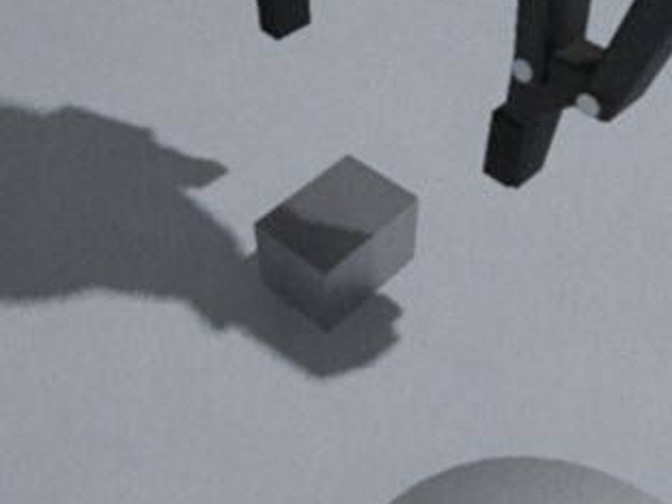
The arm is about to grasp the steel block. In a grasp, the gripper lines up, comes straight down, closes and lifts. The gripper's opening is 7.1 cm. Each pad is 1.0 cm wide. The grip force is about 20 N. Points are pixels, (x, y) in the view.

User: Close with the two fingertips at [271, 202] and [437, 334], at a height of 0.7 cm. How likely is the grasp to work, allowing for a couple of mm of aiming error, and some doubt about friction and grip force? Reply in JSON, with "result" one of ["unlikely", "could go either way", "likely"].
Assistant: {"result": "likely"}
